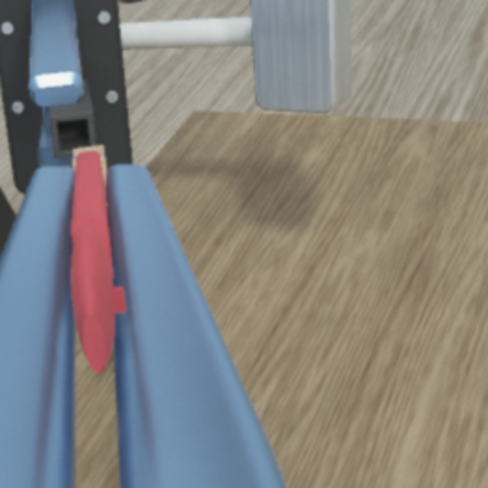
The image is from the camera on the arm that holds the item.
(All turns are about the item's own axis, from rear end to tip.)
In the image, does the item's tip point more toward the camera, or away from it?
Away

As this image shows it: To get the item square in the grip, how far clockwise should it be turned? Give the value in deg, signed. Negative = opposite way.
7

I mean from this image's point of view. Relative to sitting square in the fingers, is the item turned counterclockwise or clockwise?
Counterclockwise
